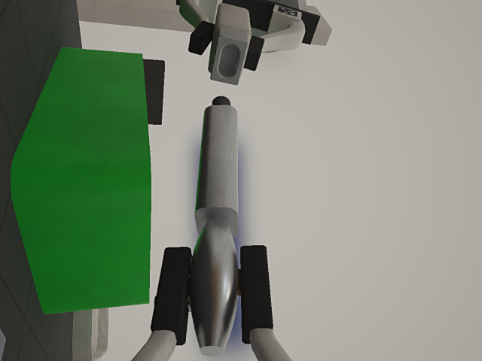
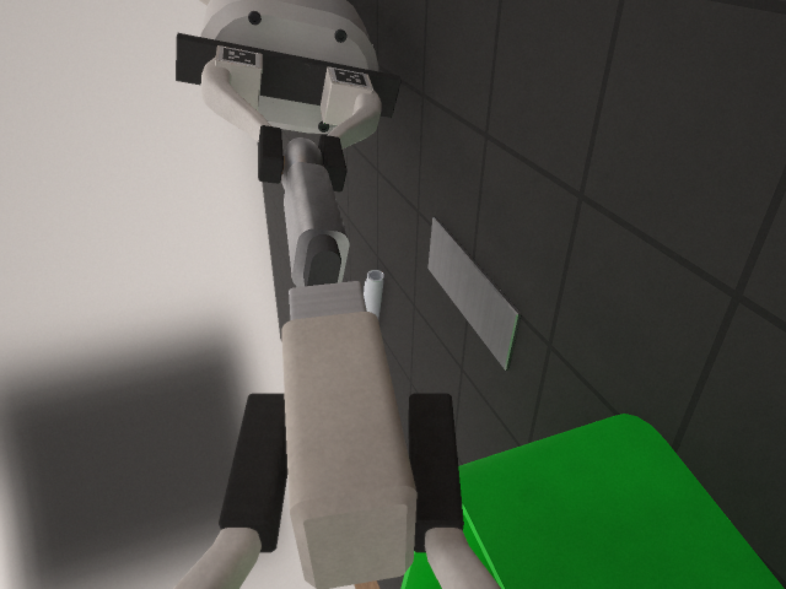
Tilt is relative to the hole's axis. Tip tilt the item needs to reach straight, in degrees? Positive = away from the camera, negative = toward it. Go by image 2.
+9°

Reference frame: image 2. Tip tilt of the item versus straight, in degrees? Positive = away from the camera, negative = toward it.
-9°

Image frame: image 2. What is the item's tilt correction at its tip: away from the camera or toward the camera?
The tip needs 9° away from the camera.

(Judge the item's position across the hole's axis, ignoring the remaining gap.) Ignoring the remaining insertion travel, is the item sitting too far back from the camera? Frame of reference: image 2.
Yes.

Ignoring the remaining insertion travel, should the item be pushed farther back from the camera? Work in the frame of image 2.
No.

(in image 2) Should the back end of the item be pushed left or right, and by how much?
Right, 2°
